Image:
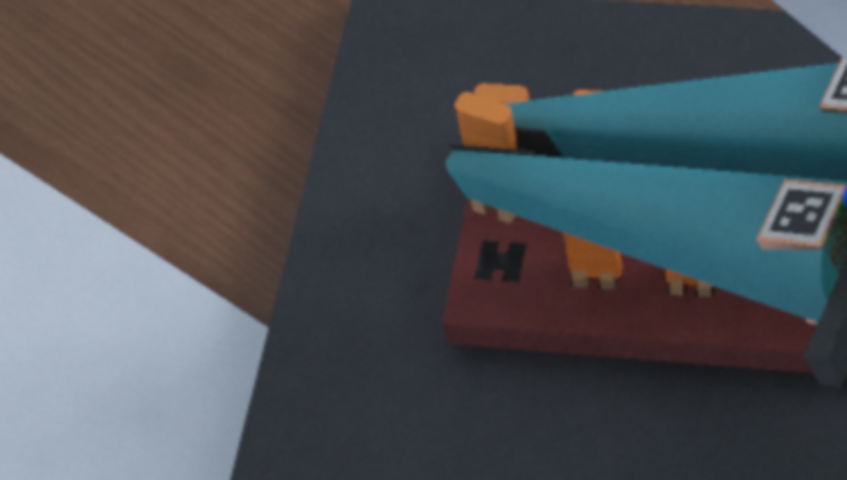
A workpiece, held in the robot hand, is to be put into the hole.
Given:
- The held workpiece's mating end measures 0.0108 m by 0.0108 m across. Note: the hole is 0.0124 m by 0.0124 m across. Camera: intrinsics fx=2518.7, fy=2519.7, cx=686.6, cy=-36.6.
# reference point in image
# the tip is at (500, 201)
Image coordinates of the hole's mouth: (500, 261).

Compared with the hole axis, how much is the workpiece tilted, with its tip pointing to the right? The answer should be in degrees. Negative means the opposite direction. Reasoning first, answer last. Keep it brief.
Tip at (500, 201)
30 mm back along its center line: (489, 140)
If it were straight, that would be at (487, 137)
The difference has a component of 1.2 px to the right
At about 3.97 px/mm, that's 1.2 / 3.97 = 0.3 mm
Its upper end leans asin(0.3 / 30) = 1° that way, so its tip points to the left
Final answer: -1

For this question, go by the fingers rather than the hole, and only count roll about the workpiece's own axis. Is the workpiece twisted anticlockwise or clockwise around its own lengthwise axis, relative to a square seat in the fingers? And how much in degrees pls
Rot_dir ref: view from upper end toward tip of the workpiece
1° anticlockwise

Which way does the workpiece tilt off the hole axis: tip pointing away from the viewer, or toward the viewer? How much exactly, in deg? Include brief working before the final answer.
If it were straight, the workpiece would be seen about 34° from end-on
It's seen about 31° from end-on
Its upper end leans 34 - 31 = 3° toward the viewer, so its tip points away from the viewer
Final answer: 3° away

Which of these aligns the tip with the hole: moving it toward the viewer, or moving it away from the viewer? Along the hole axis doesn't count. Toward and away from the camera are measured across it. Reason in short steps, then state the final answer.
Tip at (500, 201), hole at (500, 261)
Gap along the axis ≈ 25.9 mm
Pushed straight in, it lands at (511, 253)
Its miss has a component of 5.1 px away from the viewer
Scale that way ≈ 3.15 px/mm
Offset = 5.1 / 3.15 = 1.6 mm
Final answer: Toward

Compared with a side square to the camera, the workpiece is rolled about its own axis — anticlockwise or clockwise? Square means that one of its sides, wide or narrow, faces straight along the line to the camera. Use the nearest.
Clockwise

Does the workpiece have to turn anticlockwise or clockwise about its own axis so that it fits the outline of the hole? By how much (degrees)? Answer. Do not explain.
15° anticlockwise

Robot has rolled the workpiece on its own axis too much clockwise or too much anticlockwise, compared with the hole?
clockwise
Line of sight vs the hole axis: 32°
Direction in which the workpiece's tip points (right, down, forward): [0.04, 0.59, 0.81]
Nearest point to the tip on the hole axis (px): (489, 209)
